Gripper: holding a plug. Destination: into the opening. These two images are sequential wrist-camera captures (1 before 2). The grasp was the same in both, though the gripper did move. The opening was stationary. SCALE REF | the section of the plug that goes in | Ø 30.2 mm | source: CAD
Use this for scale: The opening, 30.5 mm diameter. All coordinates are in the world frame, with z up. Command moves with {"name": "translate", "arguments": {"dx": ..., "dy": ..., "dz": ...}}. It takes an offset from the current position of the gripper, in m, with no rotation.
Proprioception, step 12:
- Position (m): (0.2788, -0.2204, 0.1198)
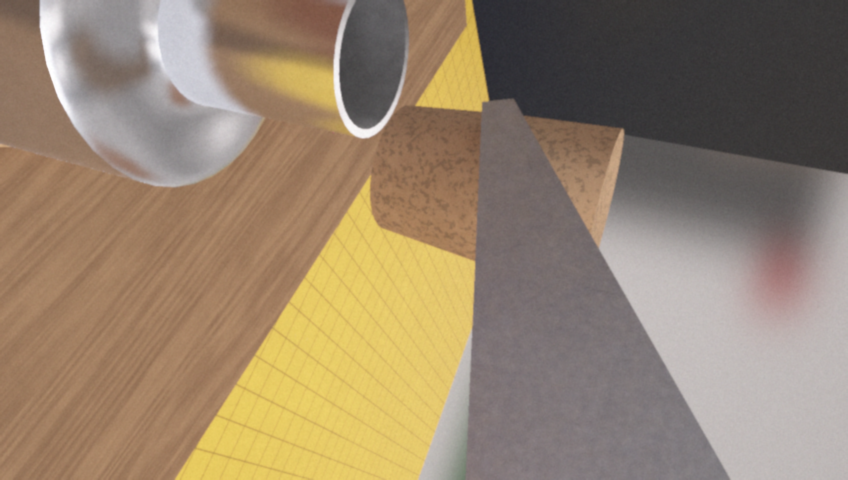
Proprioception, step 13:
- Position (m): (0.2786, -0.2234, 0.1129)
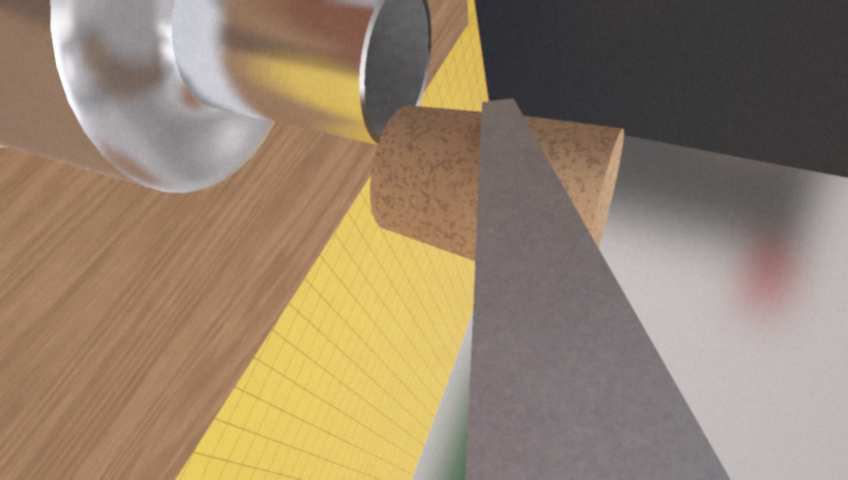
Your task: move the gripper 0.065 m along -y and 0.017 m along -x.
{"name": "translate", "arguments": {"dx": -0.0170, "dy": -0.0650, "dz": 0.0000}}
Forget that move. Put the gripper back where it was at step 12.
{"name": "translate", "arguments": {"dx": 0.0002, "dy": 0.0030, "dz": 0.0069}}
